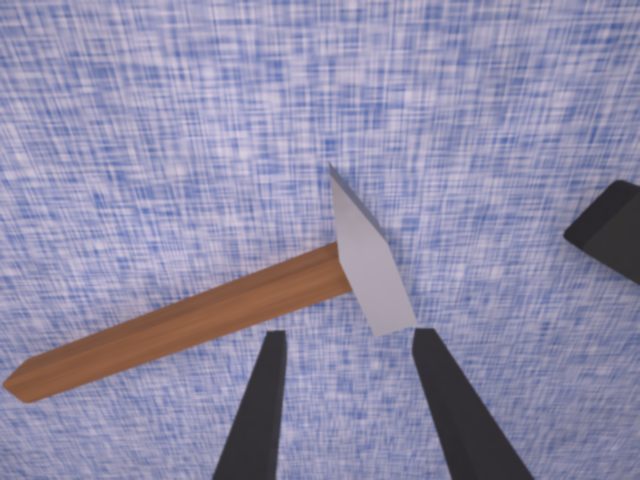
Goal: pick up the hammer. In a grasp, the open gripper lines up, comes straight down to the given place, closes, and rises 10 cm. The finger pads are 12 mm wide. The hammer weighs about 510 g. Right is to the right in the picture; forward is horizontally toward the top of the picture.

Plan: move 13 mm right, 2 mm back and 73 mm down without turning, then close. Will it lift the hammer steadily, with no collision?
Yes.
